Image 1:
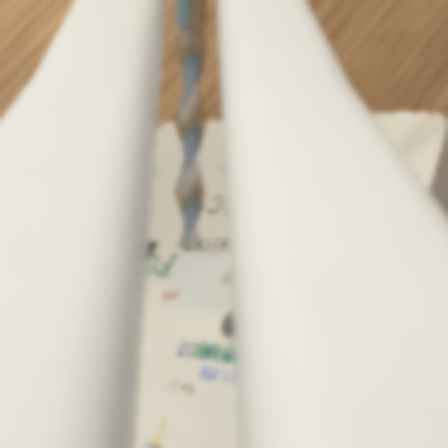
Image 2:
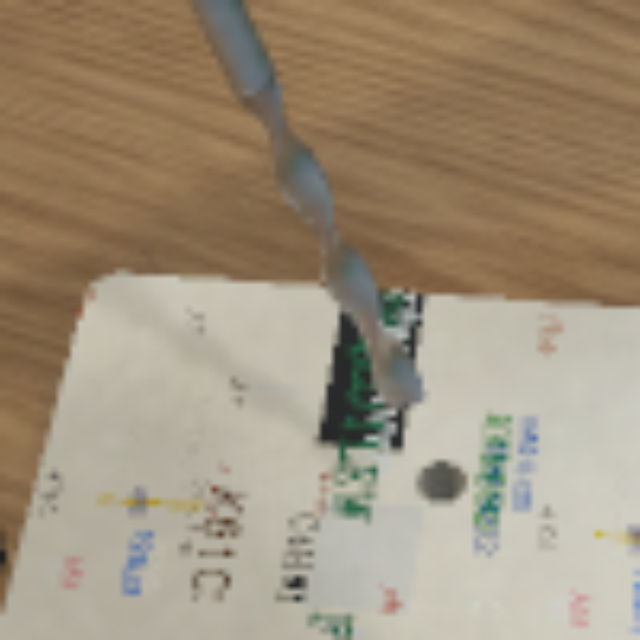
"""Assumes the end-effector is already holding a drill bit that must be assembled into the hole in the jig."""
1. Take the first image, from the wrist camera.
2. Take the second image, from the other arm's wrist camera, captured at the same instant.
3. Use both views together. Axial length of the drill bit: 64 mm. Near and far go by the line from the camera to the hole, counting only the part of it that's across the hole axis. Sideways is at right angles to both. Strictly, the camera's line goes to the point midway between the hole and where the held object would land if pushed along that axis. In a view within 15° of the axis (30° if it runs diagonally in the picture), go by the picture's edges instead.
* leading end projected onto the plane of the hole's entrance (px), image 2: (413, 490)
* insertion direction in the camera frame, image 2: [-0.01, 0.58, 0.81]
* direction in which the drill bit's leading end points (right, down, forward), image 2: [0.35, 0.80, 0.48]
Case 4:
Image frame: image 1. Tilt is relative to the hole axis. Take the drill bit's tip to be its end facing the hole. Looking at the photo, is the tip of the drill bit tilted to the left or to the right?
To the left.
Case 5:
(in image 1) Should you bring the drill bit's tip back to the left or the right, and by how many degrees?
The right, 31°
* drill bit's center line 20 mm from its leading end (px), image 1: (190, 121)
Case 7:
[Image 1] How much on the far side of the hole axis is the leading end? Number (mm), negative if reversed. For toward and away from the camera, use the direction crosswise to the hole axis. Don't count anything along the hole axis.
3
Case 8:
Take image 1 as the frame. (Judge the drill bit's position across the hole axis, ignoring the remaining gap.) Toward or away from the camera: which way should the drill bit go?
Toward the camera
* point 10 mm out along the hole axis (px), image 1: (204, 280)
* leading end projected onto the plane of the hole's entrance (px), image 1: (235, 305)
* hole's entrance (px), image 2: (441, 482)
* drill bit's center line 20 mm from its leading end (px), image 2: (323, 227)
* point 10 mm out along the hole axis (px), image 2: (438, 423)
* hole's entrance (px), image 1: (235, 322)
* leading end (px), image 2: (406, 401)
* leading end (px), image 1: (189, 242)
